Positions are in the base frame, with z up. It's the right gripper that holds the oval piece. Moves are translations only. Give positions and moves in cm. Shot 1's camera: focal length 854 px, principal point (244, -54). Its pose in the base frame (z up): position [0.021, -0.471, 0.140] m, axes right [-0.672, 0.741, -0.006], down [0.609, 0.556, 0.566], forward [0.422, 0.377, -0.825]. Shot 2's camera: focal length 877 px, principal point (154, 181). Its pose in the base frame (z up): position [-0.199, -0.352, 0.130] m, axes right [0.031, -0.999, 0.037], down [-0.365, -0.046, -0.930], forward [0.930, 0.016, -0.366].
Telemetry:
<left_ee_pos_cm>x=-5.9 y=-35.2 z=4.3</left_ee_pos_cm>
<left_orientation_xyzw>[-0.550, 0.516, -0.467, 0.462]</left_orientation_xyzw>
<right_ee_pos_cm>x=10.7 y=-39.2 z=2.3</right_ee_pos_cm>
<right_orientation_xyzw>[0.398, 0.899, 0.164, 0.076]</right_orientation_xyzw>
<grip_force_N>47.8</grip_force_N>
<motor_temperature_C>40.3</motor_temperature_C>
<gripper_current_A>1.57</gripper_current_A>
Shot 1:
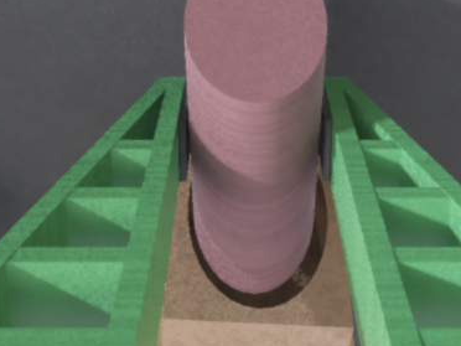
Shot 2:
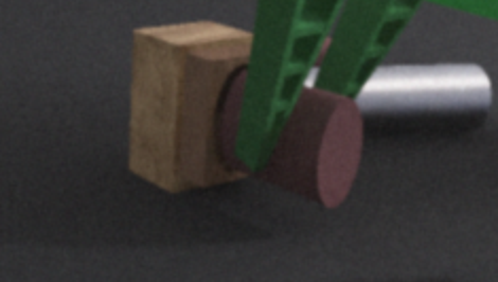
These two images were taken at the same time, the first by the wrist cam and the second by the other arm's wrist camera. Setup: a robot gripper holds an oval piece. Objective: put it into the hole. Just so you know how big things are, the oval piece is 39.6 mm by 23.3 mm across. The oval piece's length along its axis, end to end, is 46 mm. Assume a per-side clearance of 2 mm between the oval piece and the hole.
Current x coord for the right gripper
10.7 cm
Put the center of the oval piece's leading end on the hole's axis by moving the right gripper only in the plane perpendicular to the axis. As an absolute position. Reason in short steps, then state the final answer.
Now at x=10.7 y=-39.2 z=2.3
Move by x=-0.1 y=0.1 z=0.0
x: 10.7 - 0.1 = 10.6
y: -39.2 + 0.1 = -39.1
z: 2.3 + 0.0 = 2.3
Answer: x=10.6 y=-39.1 z=2.3
